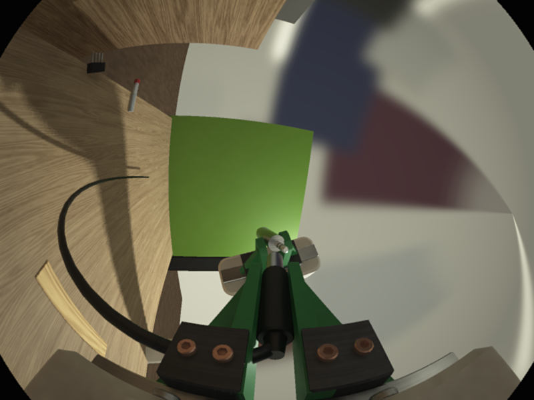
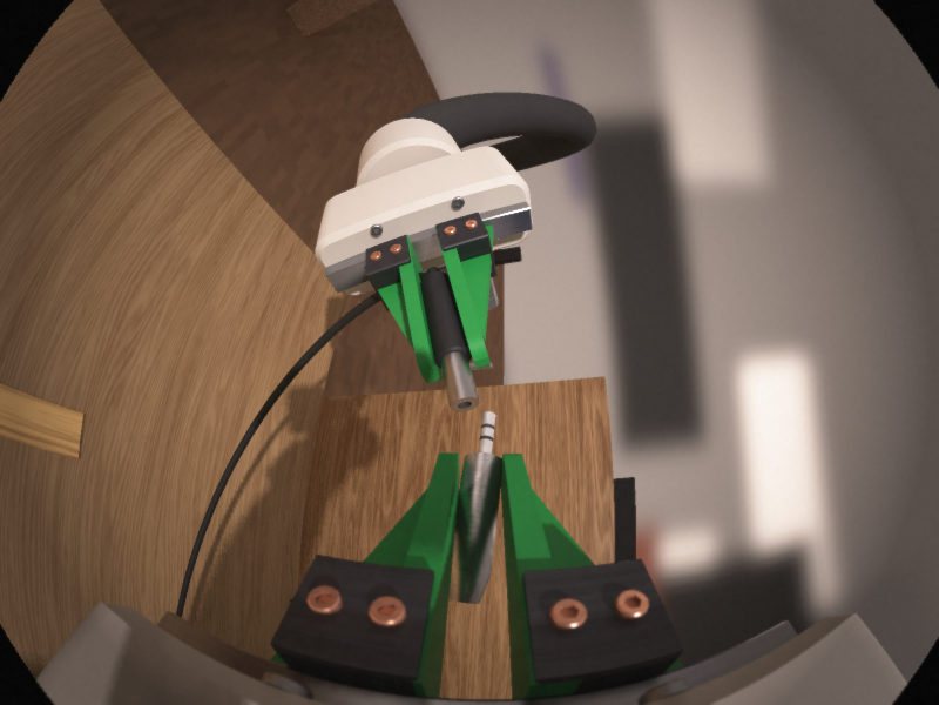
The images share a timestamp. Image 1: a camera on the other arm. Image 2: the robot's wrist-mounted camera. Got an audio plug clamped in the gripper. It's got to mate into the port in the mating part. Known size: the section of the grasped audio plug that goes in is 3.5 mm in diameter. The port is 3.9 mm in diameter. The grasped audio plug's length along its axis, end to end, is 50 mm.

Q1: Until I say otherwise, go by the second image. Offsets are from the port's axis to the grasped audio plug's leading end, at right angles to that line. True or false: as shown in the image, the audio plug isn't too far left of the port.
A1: True
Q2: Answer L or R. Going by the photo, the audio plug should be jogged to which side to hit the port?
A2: L
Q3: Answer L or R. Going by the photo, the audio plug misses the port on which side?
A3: R
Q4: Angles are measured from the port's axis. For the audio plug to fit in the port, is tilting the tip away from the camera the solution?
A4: No
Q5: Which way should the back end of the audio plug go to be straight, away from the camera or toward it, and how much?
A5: Away from the camera, 8 degrees.
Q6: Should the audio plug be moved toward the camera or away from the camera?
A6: toward the camera
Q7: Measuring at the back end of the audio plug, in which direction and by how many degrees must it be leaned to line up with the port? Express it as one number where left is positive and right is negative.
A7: -20°
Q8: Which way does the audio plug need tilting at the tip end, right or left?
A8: Left
